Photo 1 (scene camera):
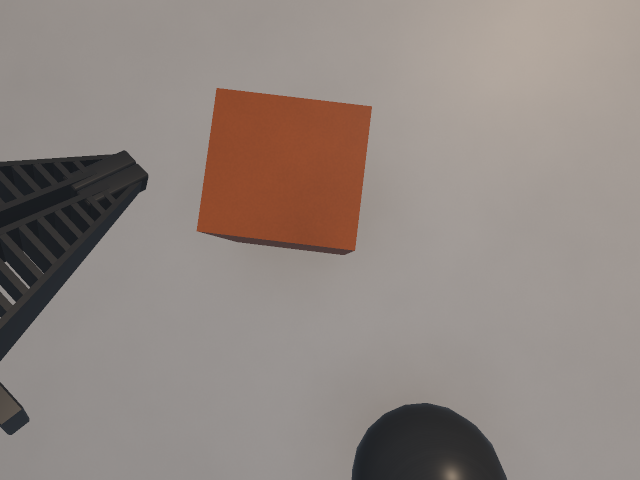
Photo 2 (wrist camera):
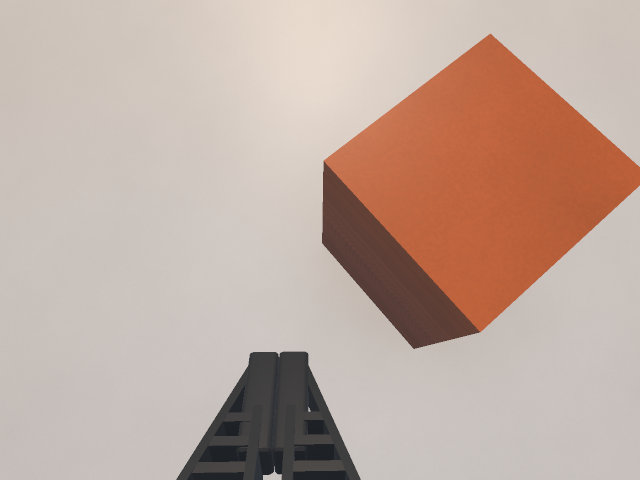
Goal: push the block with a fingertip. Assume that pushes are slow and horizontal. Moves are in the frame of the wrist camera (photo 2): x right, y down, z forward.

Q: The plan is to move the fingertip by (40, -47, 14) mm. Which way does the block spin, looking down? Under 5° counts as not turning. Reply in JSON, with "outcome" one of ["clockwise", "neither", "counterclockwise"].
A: {"outcome": "clockwise"}

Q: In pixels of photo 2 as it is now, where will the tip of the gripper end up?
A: (425, 183)

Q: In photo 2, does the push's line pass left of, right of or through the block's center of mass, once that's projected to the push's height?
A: Left of it

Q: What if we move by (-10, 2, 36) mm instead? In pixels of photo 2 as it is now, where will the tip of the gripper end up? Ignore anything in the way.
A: (260, 342)

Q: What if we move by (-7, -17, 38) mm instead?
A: (270, 282)

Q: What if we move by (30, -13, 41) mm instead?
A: (377, 294)

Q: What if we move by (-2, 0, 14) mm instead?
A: (275, 350)

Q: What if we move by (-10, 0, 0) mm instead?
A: (241, 364)

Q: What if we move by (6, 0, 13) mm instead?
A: (306, 351)
